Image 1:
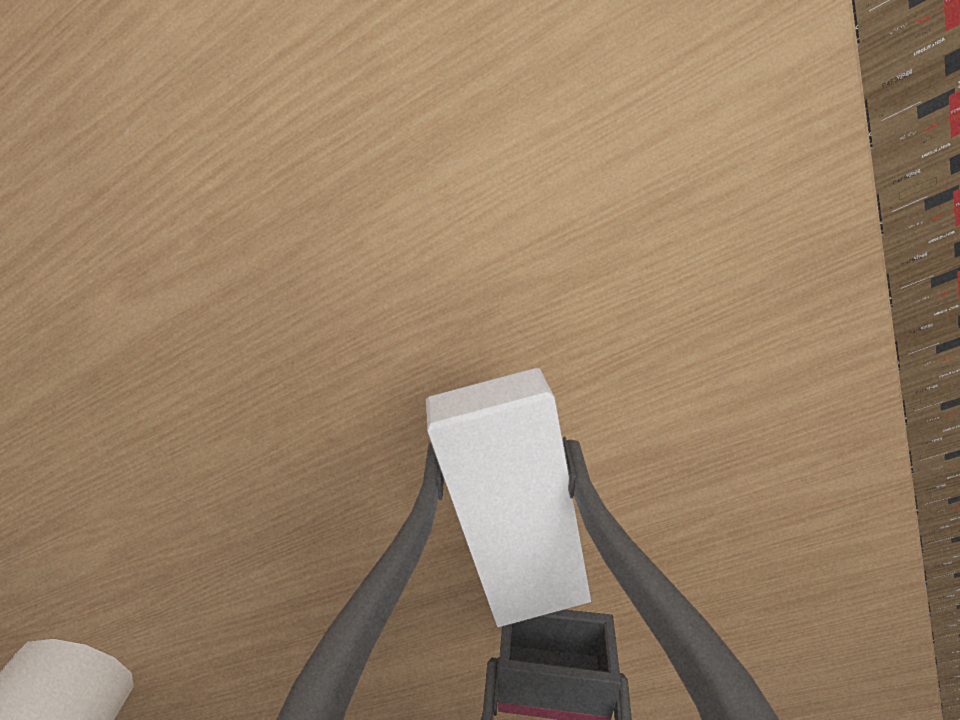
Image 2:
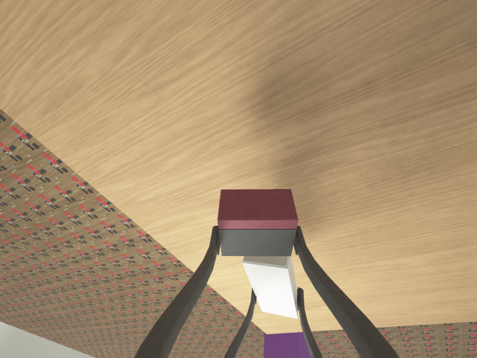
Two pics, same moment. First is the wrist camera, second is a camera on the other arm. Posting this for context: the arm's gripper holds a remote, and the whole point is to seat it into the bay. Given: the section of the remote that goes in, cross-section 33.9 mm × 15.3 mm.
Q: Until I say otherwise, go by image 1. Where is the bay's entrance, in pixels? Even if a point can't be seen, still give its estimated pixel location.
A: [558, 639]

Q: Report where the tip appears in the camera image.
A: [539, 596]

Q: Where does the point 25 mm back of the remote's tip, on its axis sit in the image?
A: [527, 552]

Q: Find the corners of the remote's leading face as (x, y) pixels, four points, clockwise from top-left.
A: [495, 592], [575, 570], [587, 601], [501, 625]

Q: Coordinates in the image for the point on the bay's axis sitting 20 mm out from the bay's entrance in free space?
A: [562, 609]

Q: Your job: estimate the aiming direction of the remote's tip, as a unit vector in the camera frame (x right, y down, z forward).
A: [0.22, 0.85, 0.48]

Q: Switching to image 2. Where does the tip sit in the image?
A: [265, 255]

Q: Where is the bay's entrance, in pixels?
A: [255, 239]

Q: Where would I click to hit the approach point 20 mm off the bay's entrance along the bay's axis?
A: [254, 256]

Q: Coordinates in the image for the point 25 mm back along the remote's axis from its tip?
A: [270, 272]

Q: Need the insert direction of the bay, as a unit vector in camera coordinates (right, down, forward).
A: [-0.02, -0.78, -0.63]

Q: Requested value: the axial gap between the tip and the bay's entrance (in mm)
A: 22.1

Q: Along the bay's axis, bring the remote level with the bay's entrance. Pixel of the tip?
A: [267, 236]

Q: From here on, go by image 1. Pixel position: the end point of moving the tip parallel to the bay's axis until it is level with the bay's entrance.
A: [536, 630]

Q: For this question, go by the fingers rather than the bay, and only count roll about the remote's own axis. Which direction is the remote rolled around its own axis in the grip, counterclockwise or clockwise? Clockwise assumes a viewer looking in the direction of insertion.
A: Counterclockwise

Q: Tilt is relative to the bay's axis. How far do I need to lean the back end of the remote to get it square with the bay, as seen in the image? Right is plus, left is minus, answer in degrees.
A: 11.9°

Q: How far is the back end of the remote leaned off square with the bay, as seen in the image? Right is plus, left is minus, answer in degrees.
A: -11.9°

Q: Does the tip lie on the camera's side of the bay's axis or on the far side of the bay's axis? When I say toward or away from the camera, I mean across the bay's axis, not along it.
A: Far side

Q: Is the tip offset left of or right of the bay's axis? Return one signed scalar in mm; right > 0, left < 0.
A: -8.5

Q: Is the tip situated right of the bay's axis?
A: No

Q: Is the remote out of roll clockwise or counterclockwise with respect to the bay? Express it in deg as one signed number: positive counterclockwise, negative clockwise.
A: 15.1

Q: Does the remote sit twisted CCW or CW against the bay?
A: It sits twisted 15.1° CCW.

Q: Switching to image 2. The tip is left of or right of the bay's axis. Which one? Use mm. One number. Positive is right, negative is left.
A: 7.9

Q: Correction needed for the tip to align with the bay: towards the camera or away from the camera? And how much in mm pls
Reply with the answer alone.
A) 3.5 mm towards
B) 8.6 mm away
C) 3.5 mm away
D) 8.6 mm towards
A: A
